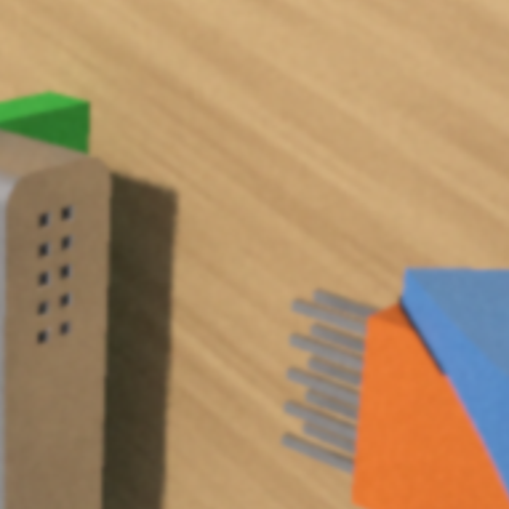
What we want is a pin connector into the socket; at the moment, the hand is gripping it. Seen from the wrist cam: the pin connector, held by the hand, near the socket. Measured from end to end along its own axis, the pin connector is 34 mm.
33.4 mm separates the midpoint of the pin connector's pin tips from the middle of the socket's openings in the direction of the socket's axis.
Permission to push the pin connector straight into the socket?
Yes. It's lined up and straight, so guide it straight in.
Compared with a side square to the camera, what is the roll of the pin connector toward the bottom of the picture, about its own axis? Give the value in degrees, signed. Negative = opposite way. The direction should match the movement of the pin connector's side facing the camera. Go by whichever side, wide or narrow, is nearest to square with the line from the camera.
28
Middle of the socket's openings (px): (55, 276)
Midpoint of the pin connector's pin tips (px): (300, 366)
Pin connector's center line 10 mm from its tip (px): (390, 400)
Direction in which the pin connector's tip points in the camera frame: [-0.72, -0.22, 0.66]
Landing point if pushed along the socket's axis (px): (55, 275)
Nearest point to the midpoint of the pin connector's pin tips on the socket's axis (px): (300, 368)
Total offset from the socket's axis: 0.1 mm
